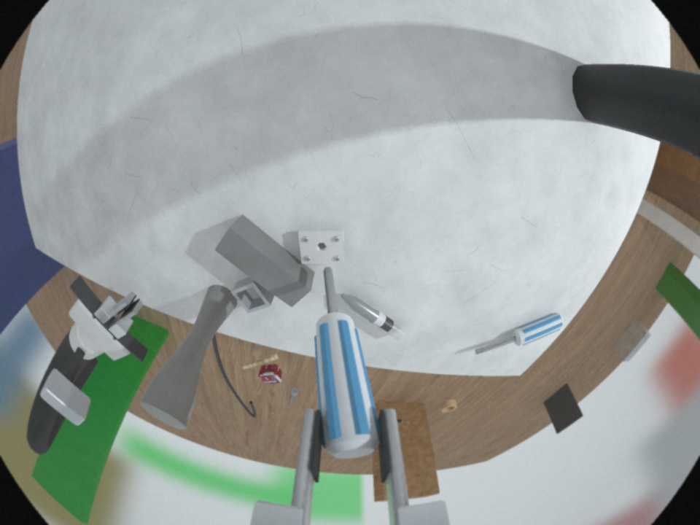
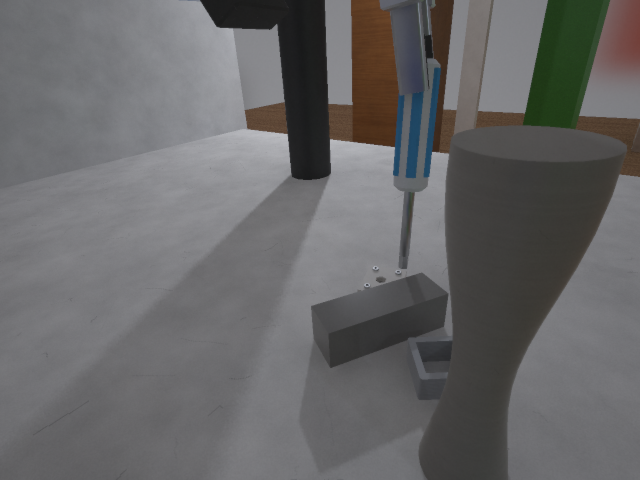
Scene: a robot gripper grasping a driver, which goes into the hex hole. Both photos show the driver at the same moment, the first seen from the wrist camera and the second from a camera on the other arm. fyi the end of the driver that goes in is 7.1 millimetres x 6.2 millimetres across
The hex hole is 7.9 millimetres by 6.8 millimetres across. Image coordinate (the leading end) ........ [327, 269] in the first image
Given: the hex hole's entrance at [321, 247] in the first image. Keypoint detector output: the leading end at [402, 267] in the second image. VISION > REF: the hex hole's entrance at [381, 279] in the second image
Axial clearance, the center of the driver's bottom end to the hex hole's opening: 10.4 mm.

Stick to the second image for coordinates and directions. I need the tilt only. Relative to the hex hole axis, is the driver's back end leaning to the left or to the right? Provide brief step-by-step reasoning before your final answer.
Leading end at [402, 267]
50 mm back along its center line: [408, 201]
If it were straight, that would be at [406, 204]
The difference has a component of 2.1 px to the right
At about 1.53 px/mm, that's 2.1 / 1.53 = 1.4 mm
Its back end leans asin(1.4 / 50) = 2° that way, so its leading end points to the left
Final answer: right
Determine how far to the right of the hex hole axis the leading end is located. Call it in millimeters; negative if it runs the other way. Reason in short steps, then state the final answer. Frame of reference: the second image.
Leading end at [402, 267], hex hole at [381, 279]
Gap along the axis ≈ 10.4 mm
Pushed straight in, it lands at [402, 279]
Its miss has a component of 21.1 px to the right
Scale that way ≈ 1.37 px/mm
Offset = 21.1 / 1.37 = 15.4 mm
Final answer: 15.4
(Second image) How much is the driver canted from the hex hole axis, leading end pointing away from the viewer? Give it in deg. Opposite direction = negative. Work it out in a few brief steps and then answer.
If it were straight, the driver would be seen about 58° from end-on
It's seen about 66° from end-on
Its back end leans 66 - 58 = 8° away from the viewer, so its leading end points toward the viewer
Final answer: -8
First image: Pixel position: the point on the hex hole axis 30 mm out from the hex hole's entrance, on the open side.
[317, 267]
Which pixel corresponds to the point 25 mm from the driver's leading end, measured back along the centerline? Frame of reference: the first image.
[330, 289]
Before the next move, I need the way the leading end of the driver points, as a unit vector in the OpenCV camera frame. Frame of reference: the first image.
[-0.14, -0.52, 0.84]
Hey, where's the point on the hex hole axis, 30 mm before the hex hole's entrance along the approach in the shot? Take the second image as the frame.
[382, 244]
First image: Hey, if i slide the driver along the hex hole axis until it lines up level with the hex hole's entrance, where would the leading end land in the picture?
[328, 262]
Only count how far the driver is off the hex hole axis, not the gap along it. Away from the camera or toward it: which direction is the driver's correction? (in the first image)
Toward the camera.
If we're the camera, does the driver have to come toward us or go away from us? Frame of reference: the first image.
toward us
